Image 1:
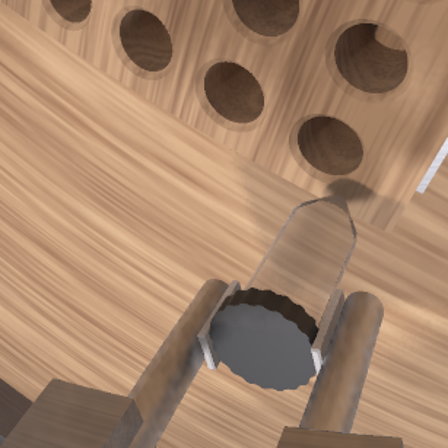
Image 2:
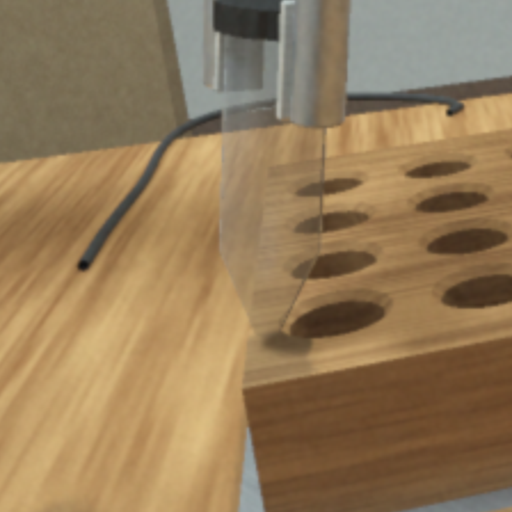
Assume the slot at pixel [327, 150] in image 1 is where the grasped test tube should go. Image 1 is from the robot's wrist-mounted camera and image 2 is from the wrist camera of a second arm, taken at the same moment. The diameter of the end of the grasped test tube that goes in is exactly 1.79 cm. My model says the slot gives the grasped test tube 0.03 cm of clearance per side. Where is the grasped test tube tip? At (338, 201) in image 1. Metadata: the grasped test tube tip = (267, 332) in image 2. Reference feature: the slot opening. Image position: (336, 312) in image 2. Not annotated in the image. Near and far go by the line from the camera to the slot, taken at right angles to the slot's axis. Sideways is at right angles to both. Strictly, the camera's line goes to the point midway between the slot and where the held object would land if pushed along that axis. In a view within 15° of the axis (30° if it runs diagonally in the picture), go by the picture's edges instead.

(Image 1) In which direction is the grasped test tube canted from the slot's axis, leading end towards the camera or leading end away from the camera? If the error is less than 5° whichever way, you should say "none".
Away
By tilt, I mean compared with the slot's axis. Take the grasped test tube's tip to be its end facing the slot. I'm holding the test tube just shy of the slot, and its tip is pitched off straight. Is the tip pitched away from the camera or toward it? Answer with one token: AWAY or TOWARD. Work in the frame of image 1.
AWAY
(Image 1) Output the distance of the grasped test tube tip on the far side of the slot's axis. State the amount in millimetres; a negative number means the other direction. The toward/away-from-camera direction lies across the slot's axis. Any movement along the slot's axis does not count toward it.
+12.1
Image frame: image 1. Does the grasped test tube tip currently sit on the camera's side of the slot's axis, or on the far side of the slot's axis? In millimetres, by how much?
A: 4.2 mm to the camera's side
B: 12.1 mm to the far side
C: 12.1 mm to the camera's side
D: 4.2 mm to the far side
B
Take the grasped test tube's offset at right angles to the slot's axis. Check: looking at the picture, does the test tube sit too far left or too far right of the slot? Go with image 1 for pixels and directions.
Too far right
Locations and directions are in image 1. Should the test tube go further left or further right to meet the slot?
left
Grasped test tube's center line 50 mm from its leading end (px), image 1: (279, 315)
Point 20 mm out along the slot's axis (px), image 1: (299, 196)
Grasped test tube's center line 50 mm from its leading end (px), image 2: (277, 65)
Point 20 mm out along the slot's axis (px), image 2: (320, 214)
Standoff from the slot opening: 2.1 mm
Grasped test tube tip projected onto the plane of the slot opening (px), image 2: (268, 342)
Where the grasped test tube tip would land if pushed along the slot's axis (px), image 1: (340, 196)
